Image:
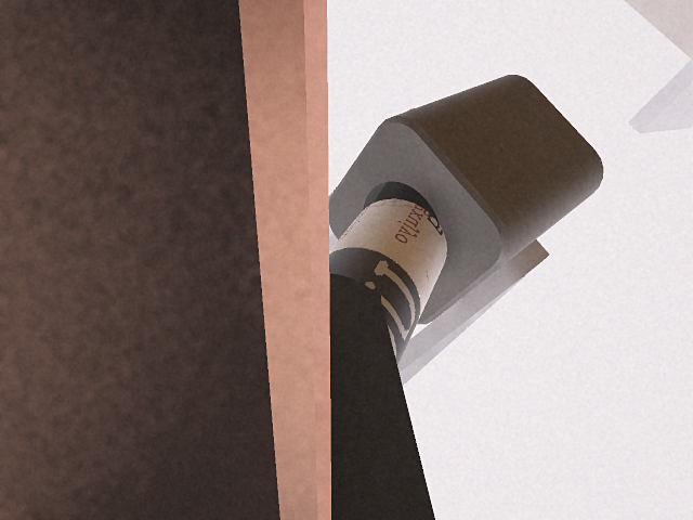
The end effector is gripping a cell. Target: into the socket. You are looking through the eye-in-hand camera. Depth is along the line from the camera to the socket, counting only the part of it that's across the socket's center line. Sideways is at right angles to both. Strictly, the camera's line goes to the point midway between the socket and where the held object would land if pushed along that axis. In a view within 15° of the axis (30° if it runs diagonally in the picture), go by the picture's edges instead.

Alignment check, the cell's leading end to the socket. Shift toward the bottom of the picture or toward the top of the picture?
up
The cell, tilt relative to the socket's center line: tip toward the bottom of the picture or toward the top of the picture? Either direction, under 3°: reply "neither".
up
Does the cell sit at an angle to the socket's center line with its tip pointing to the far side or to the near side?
far side
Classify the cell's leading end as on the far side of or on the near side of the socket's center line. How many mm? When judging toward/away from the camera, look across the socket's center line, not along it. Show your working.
Tip at (398, 243), socket at (400, 228)
Gap along the axis ≈ 5.6 mm
Pushed straight in, it lands at (414, 234)
Its miss has a component of 9.1 px to the near side
Scale that way ≈ 3.29 px/mm
Offset = 9.1 / 3.29 = 2.8 mm
Answer: 2.8 mm to the near side
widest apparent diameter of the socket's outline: 98 px
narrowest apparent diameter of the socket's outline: 71 px
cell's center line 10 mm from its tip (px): (384, 266)
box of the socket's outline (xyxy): [362, 181, 441, 273]
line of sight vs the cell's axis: 32°
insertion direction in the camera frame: [0.66, -0.38, 0.64]
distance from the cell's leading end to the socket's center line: 3.9 mm
